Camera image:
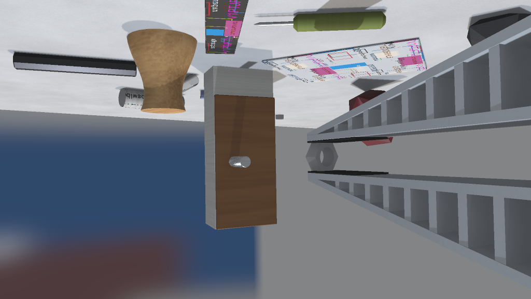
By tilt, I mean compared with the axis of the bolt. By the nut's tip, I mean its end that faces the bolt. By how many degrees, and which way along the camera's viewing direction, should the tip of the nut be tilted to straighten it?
12.9° away from the camera
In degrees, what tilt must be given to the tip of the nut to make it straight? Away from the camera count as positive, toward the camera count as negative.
+12.9°
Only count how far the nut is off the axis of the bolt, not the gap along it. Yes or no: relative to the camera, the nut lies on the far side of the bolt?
Yes
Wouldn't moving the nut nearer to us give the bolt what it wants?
Yes
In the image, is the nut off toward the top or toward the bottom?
Top
